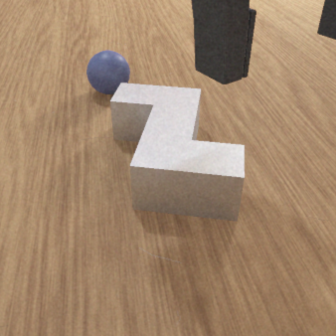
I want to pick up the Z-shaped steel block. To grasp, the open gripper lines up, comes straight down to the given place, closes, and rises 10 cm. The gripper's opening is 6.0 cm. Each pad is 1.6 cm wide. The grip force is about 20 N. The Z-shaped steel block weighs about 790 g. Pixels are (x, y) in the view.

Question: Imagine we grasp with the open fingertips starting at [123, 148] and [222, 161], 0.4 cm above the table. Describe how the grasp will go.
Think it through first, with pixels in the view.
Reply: Way in: clear.
The fingers overlap it by 2.4 cm from their tips.
Width at the pads: 2.6 cm
Once gripped, the pads press on it head-on.
Weight: about 790 g
Center of mass: [170, 142], 0.1 cm horizontally from the middle of where it's gripped
The pads can hold that.
Answer: It's held firmly, and lifts cleanly.
